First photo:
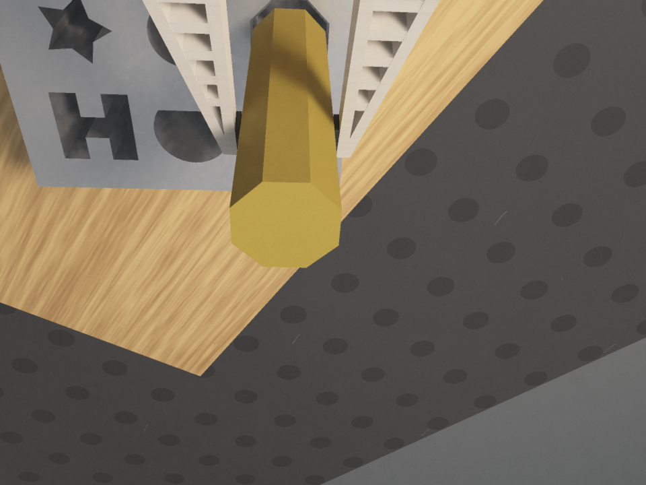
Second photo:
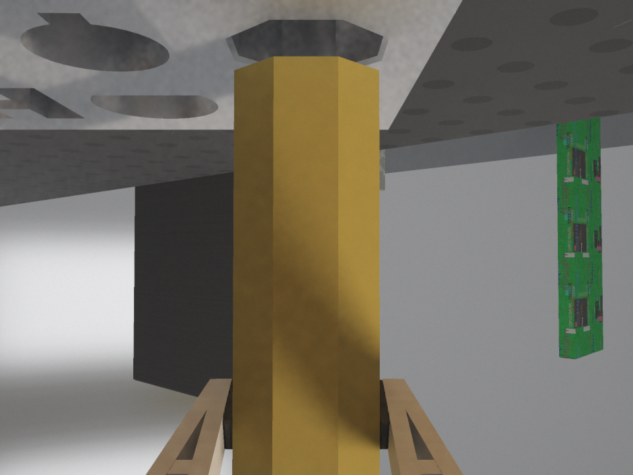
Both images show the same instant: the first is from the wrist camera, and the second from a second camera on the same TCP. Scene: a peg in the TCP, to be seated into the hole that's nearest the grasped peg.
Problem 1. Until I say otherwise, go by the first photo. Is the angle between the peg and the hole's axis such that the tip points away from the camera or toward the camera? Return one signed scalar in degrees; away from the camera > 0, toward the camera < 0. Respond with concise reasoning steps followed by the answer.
Tip at (289, 44)
50 mm back along its center line: (288, 102)
If it were straight, that would be at (288, 102)
The difference has a component of 0.2 px away from the camera
At about 2.57 px/mm, that's 0.2 / 2.57 = 0.1 mm
Its tail end leans asin(0.1 / 50) = 0° that way
=> 0
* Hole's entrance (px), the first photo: (289, 37)
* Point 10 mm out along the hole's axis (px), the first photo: (289, 47)
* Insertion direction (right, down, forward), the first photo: [-0.03, -0.65, 0.76]
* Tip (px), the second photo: (307, 79)
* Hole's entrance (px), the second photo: (307, 50)
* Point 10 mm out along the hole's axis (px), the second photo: (307, 97)
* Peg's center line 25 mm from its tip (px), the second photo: (306, 196)
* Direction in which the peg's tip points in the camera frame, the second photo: [0.00, -1.00, 0.03]
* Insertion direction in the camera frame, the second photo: [0.00, -1.00, 0.03]
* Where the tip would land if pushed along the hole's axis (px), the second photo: (307, 50)
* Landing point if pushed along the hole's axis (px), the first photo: (289, 38)
